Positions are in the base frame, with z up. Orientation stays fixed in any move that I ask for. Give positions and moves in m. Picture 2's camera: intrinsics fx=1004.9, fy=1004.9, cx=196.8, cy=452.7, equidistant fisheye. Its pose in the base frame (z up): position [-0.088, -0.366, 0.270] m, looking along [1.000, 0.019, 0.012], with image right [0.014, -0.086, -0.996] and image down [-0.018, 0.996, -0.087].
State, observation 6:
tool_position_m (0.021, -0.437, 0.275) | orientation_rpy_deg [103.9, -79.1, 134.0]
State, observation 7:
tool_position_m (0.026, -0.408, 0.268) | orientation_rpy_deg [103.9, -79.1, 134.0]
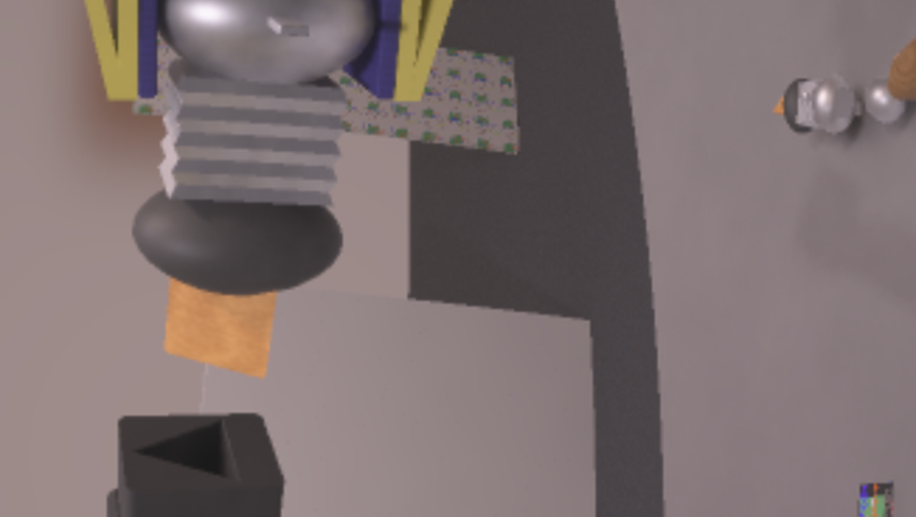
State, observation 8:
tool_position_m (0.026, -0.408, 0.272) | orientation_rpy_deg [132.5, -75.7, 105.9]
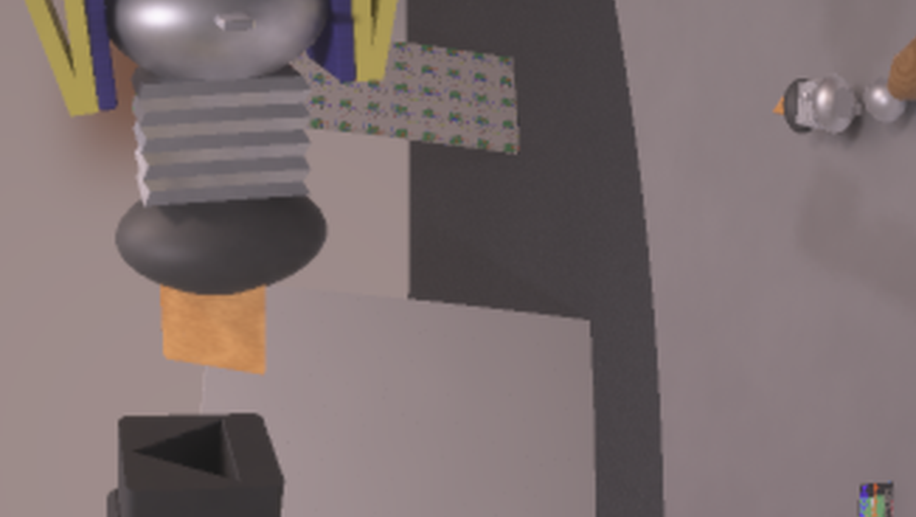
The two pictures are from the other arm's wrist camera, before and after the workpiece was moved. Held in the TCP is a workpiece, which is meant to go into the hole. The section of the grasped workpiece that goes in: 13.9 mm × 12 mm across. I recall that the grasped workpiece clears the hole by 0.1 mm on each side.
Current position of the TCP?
(0.026, -0.408, 0.272)

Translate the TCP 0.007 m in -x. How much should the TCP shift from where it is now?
(-0.007, 0.000, 0.000)
